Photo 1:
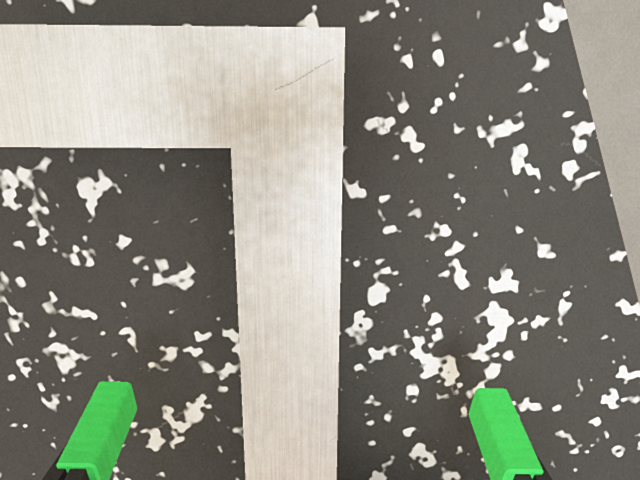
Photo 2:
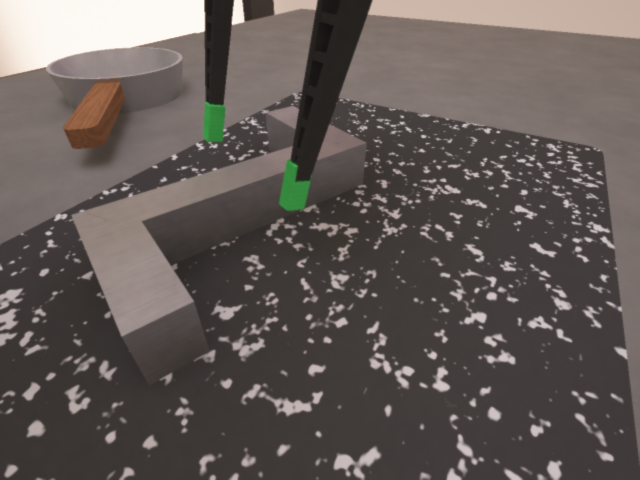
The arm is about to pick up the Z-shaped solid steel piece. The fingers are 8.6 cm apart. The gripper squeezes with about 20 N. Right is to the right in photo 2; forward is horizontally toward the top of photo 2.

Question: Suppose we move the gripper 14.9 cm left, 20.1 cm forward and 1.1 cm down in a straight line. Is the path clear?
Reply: No
